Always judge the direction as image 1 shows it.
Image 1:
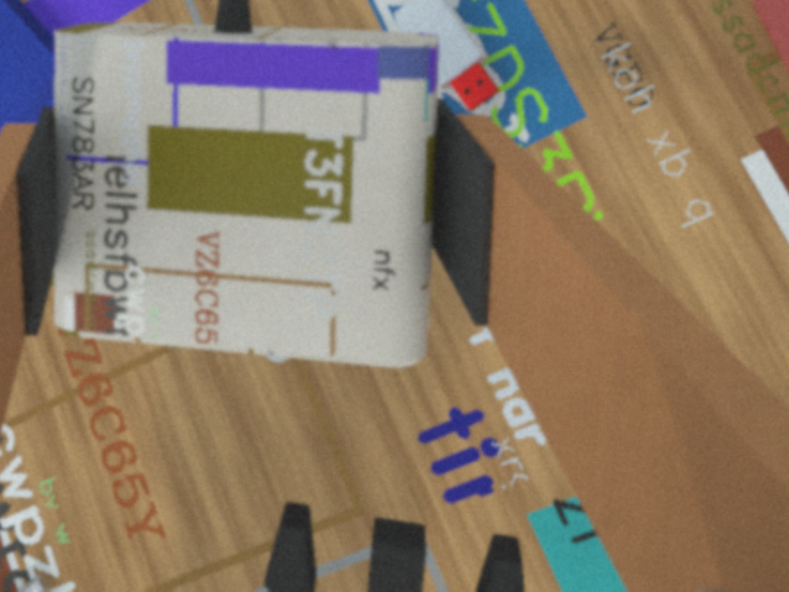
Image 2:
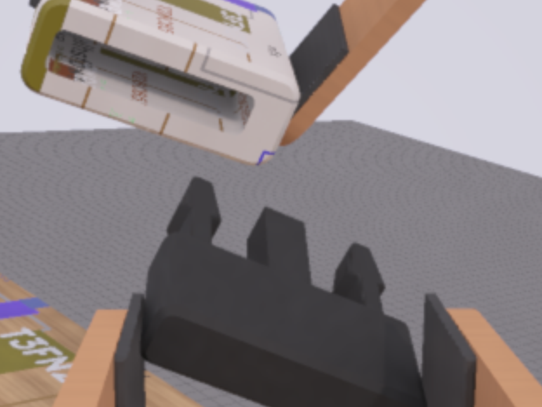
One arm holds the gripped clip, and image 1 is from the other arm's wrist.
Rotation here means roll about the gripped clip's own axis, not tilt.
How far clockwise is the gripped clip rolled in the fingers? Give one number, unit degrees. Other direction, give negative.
-24.9
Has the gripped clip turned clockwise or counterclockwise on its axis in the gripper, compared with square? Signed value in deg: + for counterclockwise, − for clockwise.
24.9
